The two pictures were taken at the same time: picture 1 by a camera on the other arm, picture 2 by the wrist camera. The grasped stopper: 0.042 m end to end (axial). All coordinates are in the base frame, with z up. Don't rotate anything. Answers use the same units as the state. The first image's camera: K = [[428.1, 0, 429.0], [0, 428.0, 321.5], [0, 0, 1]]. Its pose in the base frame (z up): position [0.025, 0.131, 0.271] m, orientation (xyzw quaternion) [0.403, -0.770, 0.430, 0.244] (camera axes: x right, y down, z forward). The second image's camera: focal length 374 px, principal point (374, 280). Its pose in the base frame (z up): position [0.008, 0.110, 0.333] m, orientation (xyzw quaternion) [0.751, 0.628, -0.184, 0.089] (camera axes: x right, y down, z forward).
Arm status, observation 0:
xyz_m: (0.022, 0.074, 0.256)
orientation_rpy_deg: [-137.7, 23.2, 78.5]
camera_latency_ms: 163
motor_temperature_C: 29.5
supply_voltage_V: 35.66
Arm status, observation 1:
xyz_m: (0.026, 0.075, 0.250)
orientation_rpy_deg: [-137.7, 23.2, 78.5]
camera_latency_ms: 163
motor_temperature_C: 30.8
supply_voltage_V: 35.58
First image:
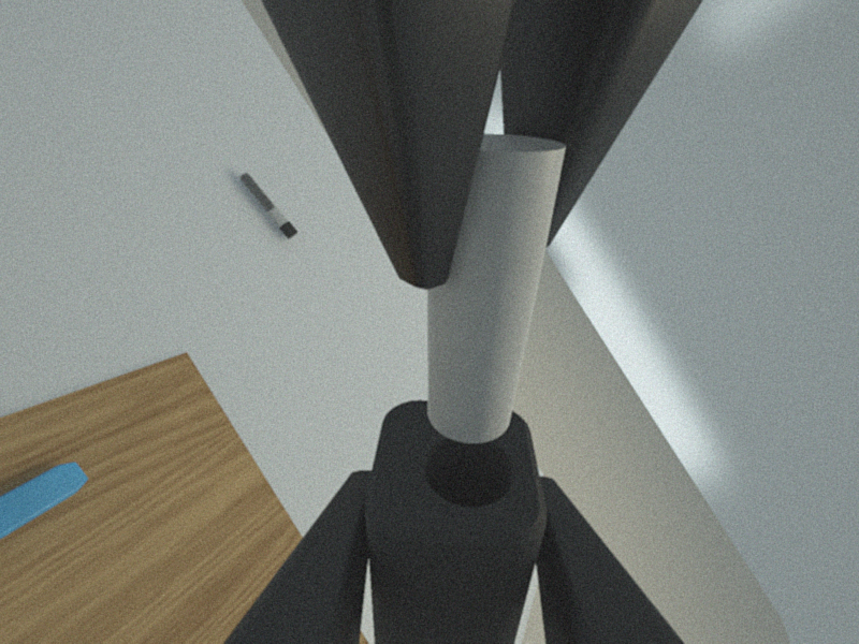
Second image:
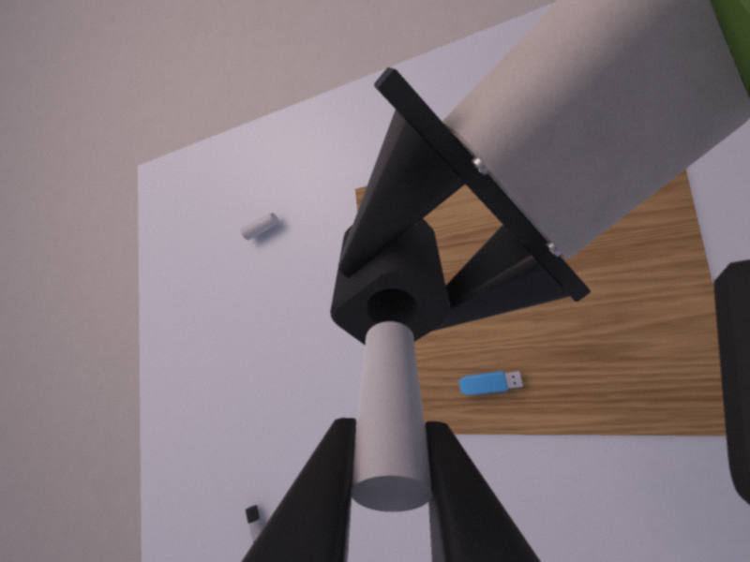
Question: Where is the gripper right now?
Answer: (0.026, 0.075, 0.250)
